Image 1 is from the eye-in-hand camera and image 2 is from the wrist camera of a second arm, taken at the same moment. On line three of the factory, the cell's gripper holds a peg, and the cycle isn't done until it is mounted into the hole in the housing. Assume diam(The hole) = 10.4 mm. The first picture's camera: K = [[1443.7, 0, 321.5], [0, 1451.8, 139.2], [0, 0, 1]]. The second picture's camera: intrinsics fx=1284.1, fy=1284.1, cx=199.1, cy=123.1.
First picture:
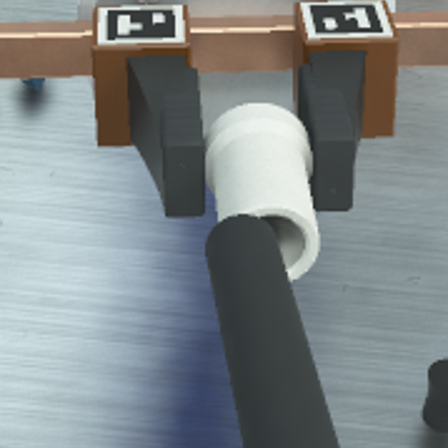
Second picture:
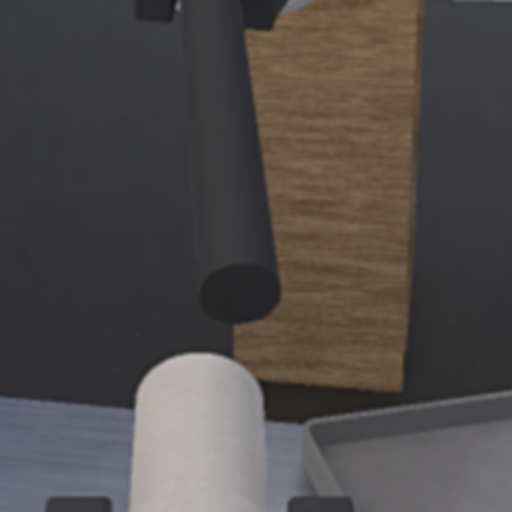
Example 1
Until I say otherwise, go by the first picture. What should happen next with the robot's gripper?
Tilt the peg's back end 3 degrees left and 7 degrees farther from the camera, pivoting on its tip. Move the peg 4 mm right and 8 mm farther from the camera. Then guide it straight in.
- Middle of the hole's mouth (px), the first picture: (270, 247)
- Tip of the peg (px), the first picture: (241, 247)
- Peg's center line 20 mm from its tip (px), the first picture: (259, 318)
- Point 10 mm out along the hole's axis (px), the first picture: (276, 287)
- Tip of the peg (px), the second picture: (240, 294)
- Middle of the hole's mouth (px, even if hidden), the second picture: (199, 401)
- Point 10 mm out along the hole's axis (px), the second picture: (199, 347)
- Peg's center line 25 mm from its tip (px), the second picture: (227, 168)
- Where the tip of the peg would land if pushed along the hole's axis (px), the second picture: (243, 350)
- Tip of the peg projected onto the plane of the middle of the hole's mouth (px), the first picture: (236, 205)
